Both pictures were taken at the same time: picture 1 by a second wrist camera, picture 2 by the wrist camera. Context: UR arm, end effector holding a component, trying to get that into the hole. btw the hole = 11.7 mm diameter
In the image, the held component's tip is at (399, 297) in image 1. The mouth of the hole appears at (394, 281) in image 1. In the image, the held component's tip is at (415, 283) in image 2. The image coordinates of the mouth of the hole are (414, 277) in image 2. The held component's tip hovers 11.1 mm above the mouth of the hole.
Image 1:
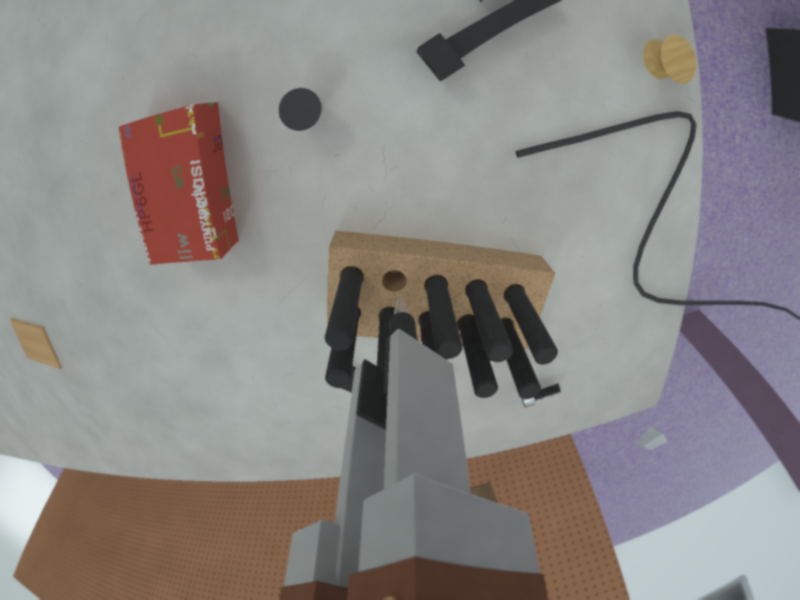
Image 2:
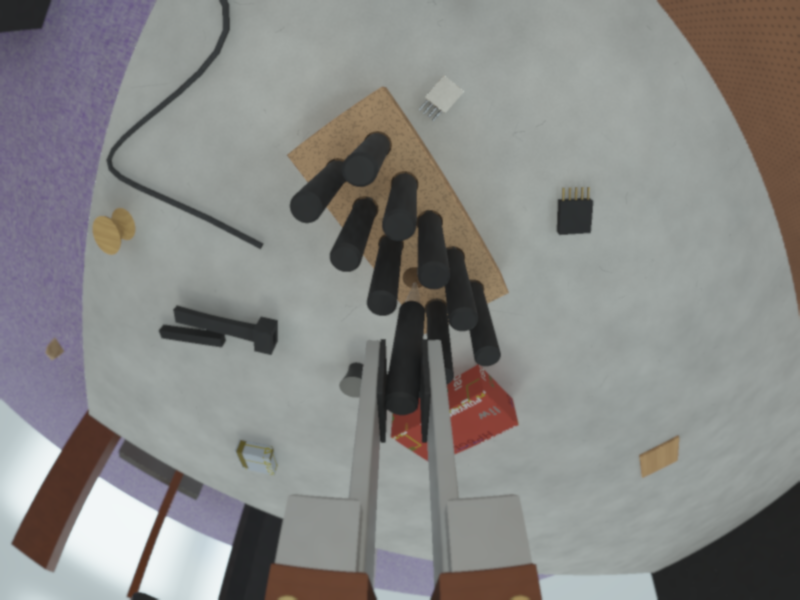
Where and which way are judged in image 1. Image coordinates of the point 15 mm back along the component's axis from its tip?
(401, 314)

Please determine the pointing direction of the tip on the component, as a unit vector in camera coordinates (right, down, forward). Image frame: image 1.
[-0.05, -0.49, 0.87]

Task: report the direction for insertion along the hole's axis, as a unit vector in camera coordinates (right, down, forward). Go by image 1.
[-0.02, -0.52, 0.85]

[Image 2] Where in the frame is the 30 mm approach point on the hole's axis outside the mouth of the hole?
(414, 314)

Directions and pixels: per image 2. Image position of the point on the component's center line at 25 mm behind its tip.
(411, 317)

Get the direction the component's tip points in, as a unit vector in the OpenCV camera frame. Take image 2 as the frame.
[0.09, -0.55, 0.83]

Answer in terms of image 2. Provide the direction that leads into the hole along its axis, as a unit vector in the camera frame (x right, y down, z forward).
[0.04, -0.55, 0.84]

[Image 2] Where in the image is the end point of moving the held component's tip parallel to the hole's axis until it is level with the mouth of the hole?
(415, 271)

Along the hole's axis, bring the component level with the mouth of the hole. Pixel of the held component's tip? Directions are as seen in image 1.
(399, 285)

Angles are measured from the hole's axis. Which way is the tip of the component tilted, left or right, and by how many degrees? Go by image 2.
Right, 3.0 degrees

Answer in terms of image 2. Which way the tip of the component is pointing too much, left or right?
It points too much to the right.

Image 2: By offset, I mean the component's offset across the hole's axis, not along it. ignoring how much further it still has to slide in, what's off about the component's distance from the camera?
it's too close

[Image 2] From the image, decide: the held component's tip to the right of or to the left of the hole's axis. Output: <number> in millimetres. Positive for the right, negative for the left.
0.2
